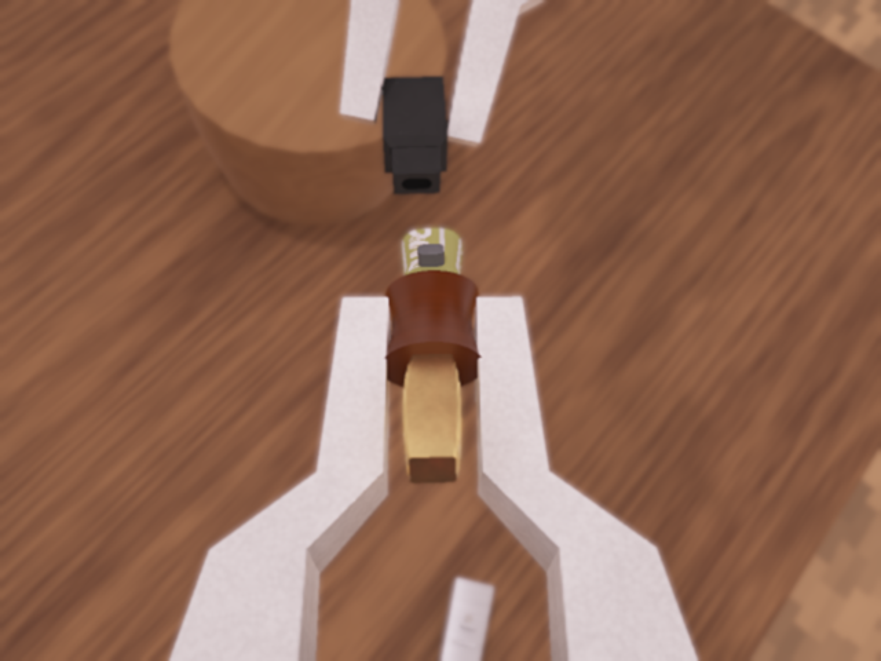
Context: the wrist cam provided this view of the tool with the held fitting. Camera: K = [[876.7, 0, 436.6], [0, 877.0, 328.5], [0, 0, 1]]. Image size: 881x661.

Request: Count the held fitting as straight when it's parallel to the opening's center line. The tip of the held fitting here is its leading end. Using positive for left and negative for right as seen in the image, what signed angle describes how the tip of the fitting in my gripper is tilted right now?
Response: -1.7°
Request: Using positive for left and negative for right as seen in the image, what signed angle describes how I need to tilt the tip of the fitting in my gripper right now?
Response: 1.7°
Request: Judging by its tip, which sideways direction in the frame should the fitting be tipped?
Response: Left
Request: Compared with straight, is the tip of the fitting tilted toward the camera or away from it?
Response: The tip is tilted 17.5° away from the camera.
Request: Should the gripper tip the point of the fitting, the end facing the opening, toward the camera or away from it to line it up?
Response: Toward the camera
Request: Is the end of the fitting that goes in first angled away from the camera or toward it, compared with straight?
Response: away
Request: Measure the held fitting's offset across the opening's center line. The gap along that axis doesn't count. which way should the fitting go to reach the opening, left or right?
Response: left
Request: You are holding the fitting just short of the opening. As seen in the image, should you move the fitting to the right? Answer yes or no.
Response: No
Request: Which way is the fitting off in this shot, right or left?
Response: It's off to the right.
